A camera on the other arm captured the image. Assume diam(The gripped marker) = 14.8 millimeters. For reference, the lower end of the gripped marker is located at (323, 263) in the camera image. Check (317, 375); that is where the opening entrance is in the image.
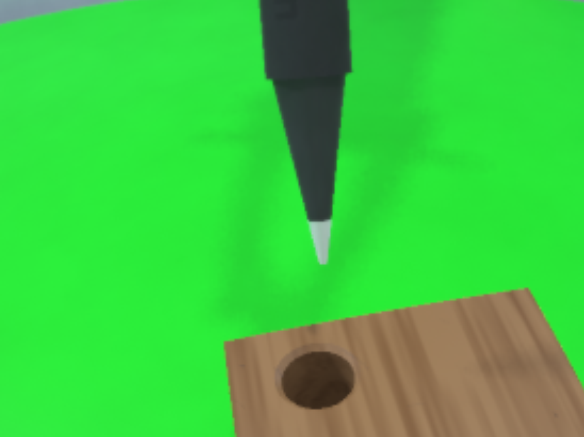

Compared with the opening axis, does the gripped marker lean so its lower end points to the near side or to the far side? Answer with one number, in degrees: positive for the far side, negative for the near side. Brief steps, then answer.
If it were straight, the gripped marker would be seen about 49° from end-on
It's seen about 70° from end-on
Its rear end leans 70 - 49 = 21° to the far side, so its lower end points to the near side
=> -21

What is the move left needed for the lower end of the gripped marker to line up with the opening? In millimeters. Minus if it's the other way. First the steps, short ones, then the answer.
Lower end at (323, 263), opening at (317, 375)
Gap along the axis ≈ 25.4 mm
Pushed straight in, it lands at (331, 351)
Its miss has a component of 16.0 px right
Scale that way ≈ 4.68 px/mm
Offset = 16.0 / 4.68 = 3.4 mm
=> 3.4

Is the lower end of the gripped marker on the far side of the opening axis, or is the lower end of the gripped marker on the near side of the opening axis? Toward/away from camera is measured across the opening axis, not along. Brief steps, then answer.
Lower end at (323, 263), opening at (317, 375)
Gap along the axis ≈ 25.4 mm
Pushed straight in, it lands at (331, 351)
Its miss has a component of 21.8 px to the far side
Scale that way ≈ 3.56 px/mm
Offset = 21.8 / 3.56 = 6.1 mm
=> Far side

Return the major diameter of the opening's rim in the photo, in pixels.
74 px

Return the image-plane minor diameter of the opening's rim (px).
57 px

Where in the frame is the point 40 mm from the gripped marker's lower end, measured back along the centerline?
(306, 48)

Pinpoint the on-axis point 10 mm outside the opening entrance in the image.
(313, 343)

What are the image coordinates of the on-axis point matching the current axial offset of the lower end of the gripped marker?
(307, 286)

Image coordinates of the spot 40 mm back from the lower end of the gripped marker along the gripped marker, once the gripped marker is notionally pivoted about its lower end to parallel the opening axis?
(307, 65)

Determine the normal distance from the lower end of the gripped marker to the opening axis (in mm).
7.0 mm
